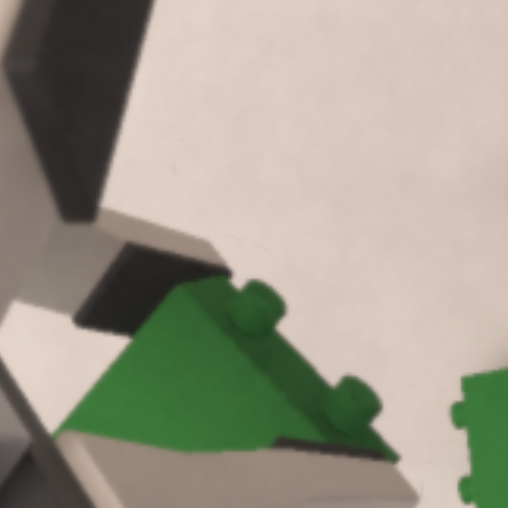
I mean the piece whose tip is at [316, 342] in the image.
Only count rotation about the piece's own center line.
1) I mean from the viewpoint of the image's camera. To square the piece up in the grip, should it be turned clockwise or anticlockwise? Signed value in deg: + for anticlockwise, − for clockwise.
-24
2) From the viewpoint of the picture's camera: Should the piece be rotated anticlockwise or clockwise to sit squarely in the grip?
Clockwise
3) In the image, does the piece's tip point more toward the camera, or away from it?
Toward
